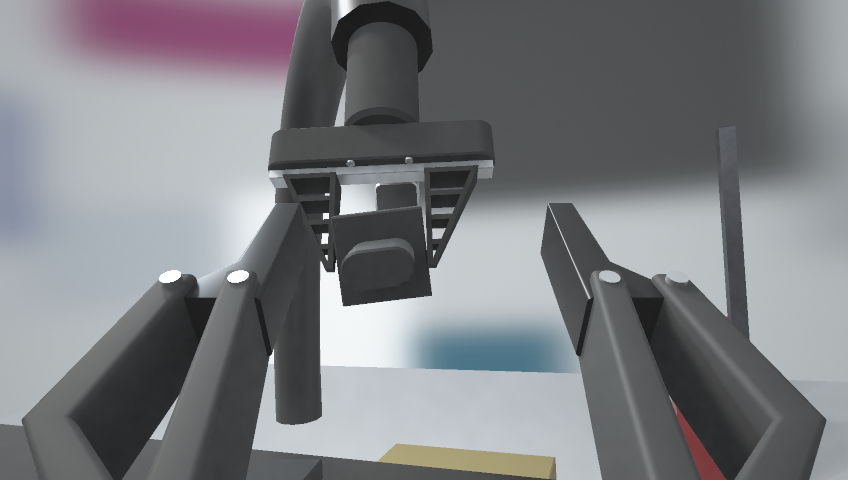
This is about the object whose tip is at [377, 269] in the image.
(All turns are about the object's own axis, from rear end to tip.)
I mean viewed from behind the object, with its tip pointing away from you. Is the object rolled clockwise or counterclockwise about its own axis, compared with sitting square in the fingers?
clockwise

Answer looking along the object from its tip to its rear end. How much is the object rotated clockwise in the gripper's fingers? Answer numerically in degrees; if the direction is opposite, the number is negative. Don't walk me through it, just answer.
-4

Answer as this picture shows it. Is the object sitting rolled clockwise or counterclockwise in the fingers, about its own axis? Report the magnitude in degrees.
4° counterclockwise
